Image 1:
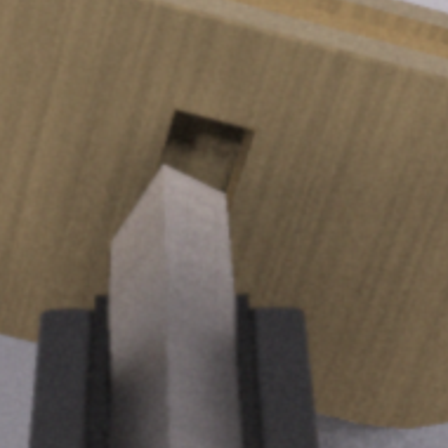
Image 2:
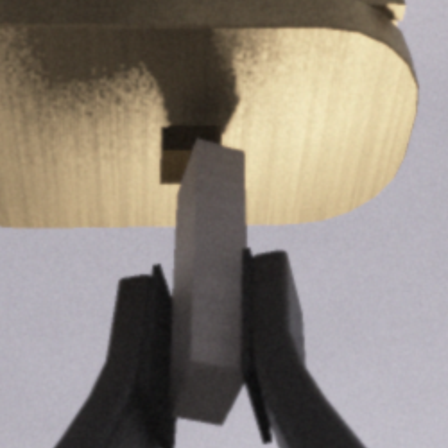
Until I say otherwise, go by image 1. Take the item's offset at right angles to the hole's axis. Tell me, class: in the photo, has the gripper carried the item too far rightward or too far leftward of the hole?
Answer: It has carried it too far leftward.
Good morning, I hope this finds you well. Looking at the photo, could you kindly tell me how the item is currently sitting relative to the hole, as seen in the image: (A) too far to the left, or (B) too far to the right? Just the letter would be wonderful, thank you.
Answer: A
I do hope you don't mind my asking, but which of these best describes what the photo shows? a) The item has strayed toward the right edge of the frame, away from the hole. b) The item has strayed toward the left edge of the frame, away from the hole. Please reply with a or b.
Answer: b
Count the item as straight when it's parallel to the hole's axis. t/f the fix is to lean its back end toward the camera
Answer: true
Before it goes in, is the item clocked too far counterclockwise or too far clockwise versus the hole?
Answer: clockwise
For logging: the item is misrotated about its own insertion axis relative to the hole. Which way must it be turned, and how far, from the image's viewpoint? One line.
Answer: counterclockwise 14 degrees
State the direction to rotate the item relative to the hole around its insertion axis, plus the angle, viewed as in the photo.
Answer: counterclockwise, 14°
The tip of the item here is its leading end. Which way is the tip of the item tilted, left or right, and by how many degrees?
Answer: Left, 2 degrees
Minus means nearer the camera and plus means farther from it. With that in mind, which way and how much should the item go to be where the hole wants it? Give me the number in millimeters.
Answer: -2.3 mm
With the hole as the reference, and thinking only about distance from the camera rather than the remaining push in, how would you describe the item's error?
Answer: Further from the camera than the target
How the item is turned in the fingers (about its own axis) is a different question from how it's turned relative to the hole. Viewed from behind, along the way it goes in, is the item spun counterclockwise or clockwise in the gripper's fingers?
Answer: clockwise
